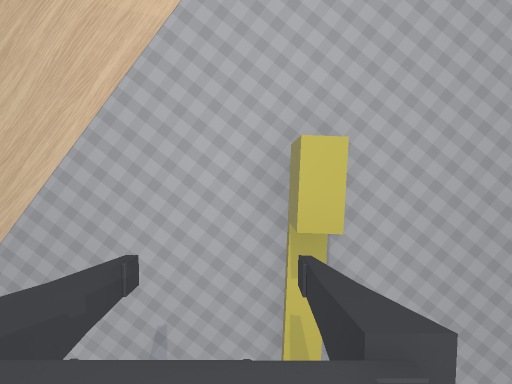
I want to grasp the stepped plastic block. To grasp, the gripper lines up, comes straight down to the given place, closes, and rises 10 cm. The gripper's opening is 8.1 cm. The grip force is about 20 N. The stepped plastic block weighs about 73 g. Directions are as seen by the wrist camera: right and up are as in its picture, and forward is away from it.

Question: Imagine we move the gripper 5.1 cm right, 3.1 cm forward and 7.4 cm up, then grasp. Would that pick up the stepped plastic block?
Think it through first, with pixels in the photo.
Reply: Open fingertips: (242, 137) and (371, 138)
Their height above the table: 1.5 cm
Way in: clear.
The fingers overlap it by 2.4 cm from their tips.
Width at the pads: 2.5 cm
Once gripped, the pads press on it head-on.
Weight: about 73 g
Center of mass: (310, 225), 5.2 cm horizontally from the middle of where it's gripped
The pads can hold that.
Answer: Yes
